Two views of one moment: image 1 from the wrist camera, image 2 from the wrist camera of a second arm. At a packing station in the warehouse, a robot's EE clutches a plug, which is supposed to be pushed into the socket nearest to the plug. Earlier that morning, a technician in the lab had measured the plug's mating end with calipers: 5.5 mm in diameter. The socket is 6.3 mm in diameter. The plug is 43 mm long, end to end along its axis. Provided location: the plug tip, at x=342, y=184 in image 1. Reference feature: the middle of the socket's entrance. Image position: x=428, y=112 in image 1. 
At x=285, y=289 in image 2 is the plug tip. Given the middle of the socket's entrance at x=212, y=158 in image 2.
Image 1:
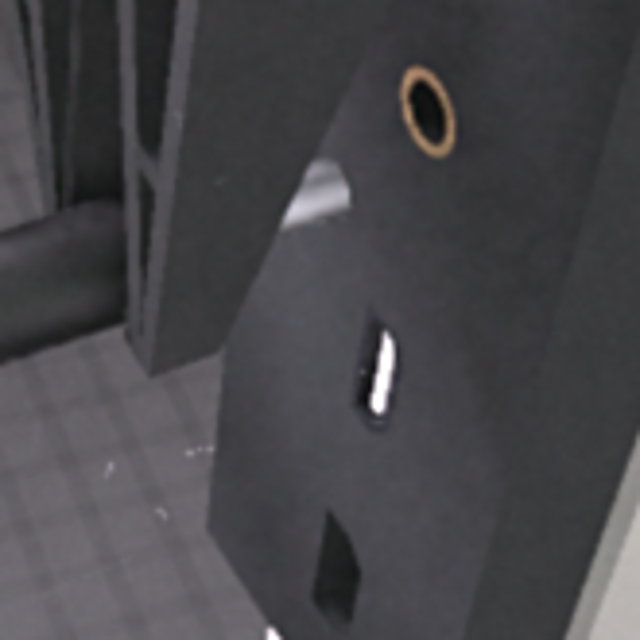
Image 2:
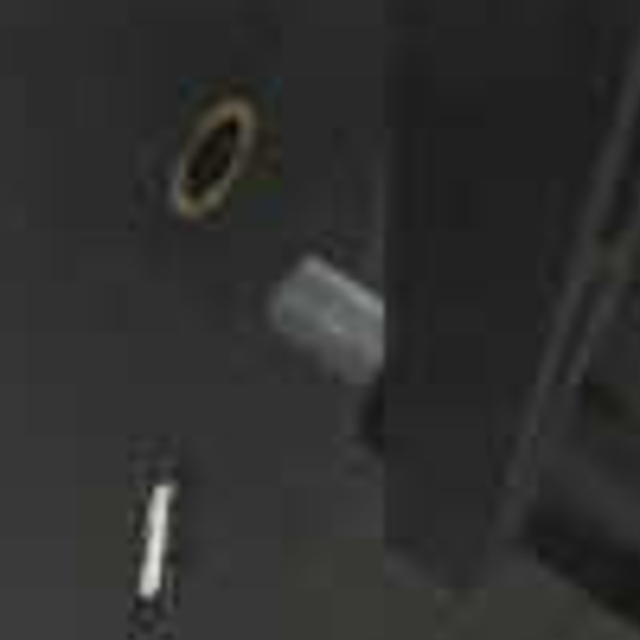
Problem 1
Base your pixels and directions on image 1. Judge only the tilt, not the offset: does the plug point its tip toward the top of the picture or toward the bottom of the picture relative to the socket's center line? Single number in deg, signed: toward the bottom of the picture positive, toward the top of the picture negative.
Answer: 1

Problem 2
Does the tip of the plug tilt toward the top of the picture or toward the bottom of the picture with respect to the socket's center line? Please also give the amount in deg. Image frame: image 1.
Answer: Down, 1°

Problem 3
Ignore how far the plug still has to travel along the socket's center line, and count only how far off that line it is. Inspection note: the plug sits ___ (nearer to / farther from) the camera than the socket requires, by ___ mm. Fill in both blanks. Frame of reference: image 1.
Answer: Farther from, 5.2 mm

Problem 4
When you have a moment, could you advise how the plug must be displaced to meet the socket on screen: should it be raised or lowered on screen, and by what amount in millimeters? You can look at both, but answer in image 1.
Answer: Raised, 3.5 mm

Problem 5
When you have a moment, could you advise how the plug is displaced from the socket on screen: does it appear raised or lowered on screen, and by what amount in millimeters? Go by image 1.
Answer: Lowered, 3.5 mm

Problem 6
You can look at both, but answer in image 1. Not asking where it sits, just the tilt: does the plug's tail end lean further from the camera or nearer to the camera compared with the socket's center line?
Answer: Further

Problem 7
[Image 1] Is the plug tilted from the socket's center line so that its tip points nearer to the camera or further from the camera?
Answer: Nearer
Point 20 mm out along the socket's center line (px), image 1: x=227, y=182
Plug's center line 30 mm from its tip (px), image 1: x=33, y=287
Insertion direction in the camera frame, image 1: [0.91, -0.33, 0.25]
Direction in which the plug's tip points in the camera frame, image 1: [0.92, -0.32, 0.21]
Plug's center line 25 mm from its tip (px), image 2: x=587, y=487
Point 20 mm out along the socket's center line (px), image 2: x=458, y=302
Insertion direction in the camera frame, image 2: [-0.73, -0.54, 0.41]
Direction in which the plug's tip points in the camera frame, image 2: [-0.71, -0.58, 0.41]
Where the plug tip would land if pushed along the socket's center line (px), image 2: x=197, y=236
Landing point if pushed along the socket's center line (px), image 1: x=414, y=159

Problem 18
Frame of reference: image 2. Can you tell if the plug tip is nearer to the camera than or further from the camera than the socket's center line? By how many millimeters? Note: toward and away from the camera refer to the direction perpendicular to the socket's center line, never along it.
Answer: Further, 4.0 mm

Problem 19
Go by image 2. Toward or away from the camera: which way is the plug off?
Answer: Away from the camera

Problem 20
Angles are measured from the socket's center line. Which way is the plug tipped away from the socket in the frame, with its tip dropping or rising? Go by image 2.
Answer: rising

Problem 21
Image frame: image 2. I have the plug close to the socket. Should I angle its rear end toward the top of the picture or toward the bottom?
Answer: Top

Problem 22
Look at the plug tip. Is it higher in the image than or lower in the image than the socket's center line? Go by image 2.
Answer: Lower

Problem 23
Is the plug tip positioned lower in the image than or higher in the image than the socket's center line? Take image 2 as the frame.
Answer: Lower
